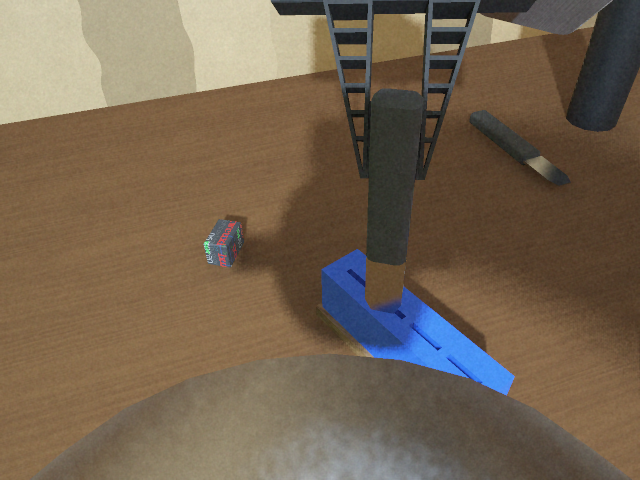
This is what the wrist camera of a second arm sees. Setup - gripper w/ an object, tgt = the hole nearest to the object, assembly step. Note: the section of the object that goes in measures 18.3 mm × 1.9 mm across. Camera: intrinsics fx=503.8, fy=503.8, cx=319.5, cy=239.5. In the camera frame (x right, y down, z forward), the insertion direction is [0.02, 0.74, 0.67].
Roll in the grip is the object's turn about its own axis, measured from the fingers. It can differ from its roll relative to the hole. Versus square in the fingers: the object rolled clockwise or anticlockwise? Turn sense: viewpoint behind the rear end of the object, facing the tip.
Clockwise
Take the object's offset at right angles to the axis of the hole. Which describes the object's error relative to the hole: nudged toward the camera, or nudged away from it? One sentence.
It's nudged toward the camera.
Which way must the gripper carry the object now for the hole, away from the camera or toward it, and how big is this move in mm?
Away from the camera, 5.2 mm.
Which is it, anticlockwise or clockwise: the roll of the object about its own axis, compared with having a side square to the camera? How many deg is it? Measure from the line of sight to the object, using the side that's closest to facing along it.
Clockwise, 8 deg
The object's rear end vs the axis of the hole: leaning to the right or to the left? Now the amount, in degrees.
Left, 1 deg
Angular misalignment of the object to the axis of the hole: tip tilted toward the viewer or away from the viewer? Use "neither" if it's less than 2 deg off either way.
neither
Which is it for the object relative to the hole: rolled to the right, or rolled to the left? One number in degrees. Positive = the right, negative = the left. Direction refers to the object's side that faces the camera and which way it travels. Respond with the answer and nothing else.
36
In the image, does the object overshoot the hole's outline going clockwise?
No.
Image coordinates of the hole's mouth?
(390, 306)
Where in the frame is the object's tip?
(382, 310)
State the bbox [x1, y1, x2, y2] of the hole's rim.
[375, 294, 406, 319]
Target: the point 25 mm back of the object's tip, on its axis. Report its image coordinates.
(384, 278)
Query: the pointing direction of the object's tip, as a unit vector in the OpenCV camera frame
[0.04, 0.73, 0.68]
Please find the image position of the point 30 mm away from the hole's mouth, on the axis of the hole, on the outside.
(395, 265)
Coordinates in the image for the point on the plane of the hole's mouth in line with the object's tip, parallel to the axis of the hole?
(382, 313)
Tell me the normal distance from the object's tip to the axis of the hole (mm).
6.5 mm
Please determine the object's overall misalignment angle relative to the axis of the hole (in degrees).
1 deg
